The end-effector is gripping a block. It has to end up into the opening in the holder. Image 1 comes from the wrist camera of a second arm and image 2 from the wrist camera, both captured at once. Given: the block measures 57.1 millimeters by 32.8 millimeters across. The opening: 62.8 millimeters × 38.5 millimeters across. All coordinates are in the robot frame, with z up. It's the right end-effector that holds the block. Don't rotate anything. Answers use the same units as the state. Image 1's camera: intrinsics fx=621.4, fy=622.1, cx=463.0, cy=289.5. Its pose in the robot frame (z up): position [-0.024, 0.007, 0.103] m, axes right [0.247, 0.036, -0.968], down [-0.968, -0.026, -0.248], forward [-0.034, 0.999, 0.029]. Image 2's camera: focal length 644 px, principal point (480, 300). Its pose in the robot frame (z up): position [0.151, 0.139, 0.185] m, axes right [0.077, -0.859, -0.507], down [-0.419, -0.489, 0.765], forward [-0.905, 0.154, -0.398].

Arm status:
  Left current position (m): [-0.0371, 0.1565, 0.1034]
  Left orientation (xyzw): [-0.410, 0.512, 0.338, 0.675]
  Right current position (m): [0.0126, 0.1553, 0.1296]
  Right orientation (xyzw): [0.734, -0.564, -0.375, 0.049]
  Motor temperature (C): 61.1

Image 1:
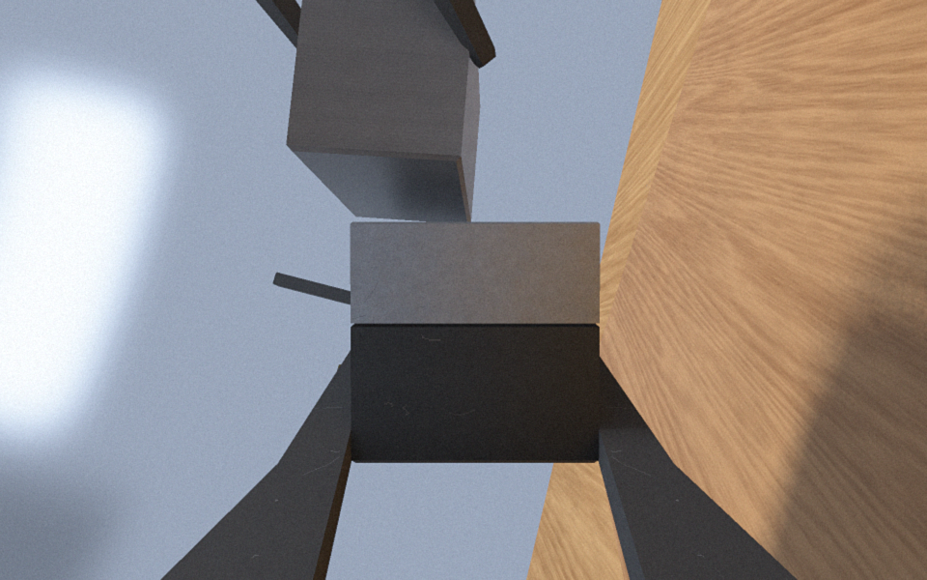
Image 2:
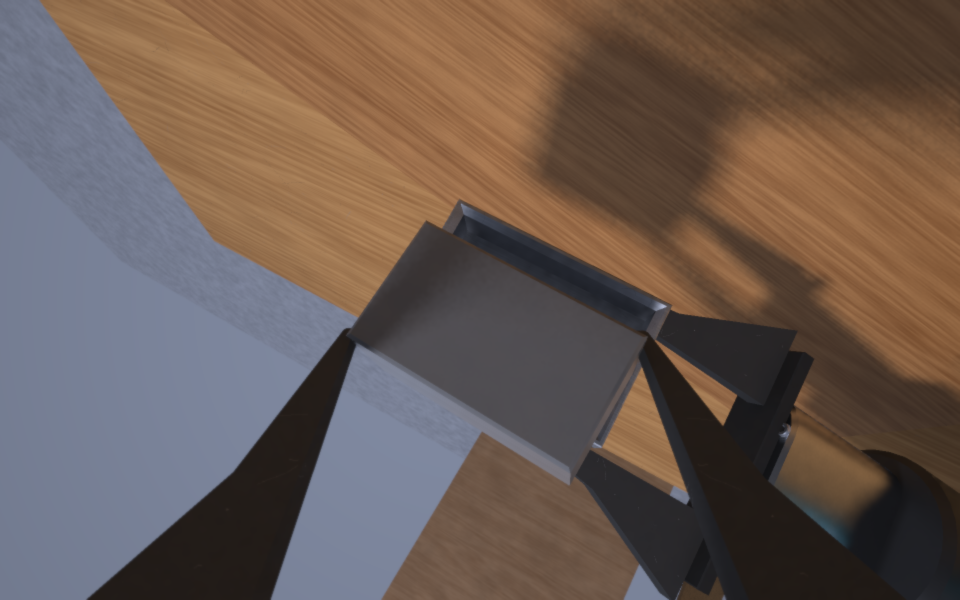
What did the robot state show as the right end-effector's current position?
[0.0126, 0.1553, 0.1296]
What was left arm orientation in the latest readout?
[-0.410, 0.512, 0.338, 0.675]
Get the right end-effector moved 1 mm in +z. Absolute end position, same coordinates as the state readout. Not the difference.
[0.0126, 0.1553, 0.1306]
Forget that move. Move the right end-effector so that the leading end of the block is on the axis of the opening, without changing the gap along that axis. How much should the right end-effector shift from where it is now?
[0.0043, 0.0034, -0.0170]
